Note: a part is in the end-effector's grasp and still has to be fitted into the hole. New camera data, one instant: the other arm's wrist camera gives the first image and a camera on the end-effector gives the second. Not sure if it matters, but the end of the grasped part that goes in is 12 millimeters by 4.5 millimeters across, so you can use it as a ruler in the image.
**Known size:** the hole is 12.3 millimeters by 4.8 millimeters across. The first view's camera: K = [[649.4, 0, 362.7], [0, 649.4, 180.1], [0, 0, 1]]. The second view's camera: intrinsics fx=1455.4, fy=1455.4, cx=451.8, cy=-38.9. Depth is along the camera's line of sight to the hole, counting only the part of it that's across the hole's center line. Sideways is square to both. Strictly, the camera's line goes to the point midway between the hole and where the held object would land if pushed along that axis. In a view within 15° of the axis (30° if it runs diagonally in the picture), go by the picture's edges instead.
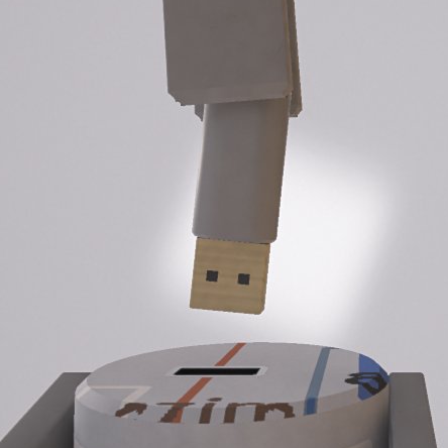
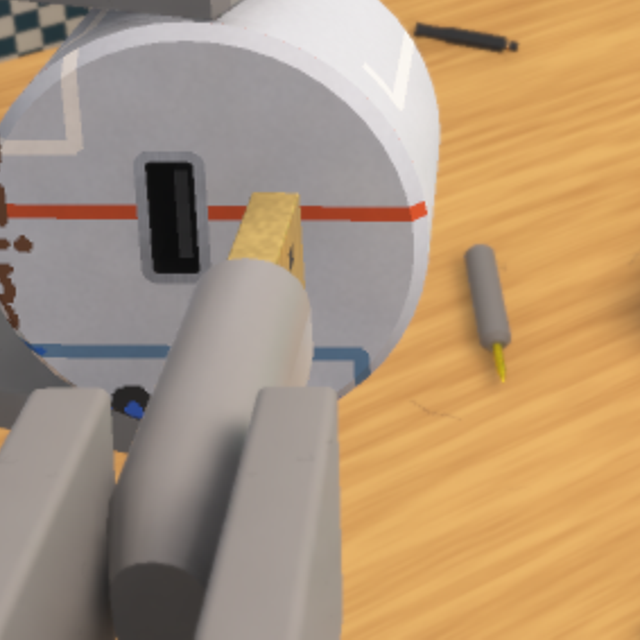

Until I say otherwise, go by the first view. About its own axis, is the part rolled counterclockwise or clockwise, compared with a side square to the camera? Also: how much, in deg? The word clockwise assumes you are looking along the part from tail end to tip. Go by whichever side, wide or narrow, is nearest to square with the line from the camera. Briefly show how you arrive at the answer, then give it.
Across its tip, its midline runs from (192, 306) to (262, 313)
Square to the camera, that would run from (190, 307) to (263, 311)
So it's rolled about 11° clockwise
Final answer: 11° clockwise

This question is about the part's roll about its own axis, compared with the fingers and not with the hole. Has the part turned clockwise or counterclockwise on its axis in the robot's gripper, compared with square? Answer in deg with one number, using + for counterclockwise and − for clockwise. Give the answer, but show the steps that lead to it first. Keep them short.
Across its tip, its midline runs from (192, 306) to (262, 313)
Square in the fingers, that would run from (192, 306) to (262, 313)
So it's rolled about 0°
Final answer: 0

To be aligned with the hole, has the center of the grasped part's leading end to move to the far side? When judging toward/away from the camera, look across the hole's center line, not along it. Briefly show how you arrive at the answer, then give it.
The first view: tip at (227, 309), hole at (217, 371)
The second view: tip at (279, 246), hole at (172, 218)
Let g be the gap along the axis, d the offset away from the first view's camera, and s the offset to the right in the first view
s ≈ 1.4 mm
In the first view it looks 10.0 mm out along the axis: 0.98 g + 0.21 d = 10.0
In the second view it looks 10.2 mm across the axis (right is positive): 0.79 d + 0.62 s = 10.2
Solving: g = 7.7 mm, d = 11.8 mm
Final answer: No

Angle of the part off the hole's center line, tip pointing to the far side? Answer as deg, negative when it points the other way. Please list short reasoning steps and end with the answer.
Tip at (227, 309)
30 mm back along its center line: (245, 133)
If it were straight, that would be at (229, 133)
The difference has a component of 1.4 px to the near side
At about 0.79 px/mm, that's 1.4 / 0.79 = 1.8 mm
Its tail end leans asin(1.8 / 30) = 3° that way, so its tip points to the far side
Final answer: 3

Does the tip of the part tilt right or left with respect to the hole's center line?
Left

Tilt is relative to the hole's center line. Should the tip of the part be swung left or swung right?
It should be swung right.

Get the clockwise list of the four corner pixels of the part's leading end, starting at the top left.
(188, 308), (195, 303), (264, 310), (260, 315)

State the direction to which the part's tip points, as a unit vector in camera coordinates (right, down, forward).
[-0.10, 1.00, -0.02]

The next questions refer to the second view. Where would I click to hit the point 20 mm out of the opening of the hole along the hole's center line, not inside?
(123, 324)

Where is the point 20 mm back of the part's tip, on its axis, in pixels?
(235, 383)

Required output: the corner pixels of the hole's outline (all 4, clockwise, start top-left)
(144, 161), (193, 162), (200, 273), (153, 273)

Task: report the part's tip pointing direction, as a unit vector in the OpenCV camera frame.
[0.07, -0.38, 0.92]

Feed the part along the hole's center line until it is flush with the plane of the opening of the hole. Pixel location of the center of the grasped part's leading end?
(290, 209)

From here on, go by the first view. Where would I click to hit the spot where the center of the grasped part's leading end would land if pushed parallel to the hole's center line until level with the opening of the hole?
(226, 355)

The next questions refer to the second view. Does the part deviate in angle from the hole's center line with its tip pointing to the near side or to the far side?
Near side

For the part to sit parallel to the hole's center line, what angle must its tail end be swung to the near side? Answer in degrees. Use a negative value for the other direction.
6
